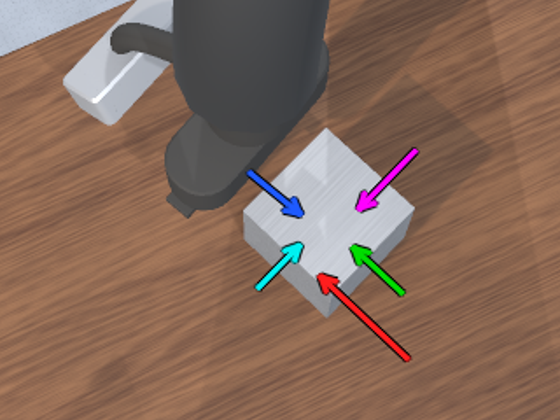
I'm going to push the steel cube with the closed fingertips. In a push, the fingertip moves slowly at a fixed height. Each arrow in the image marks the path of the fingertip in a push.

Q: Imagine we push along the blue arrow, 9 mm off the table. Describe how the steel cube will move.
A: It slides along with almost no turn.
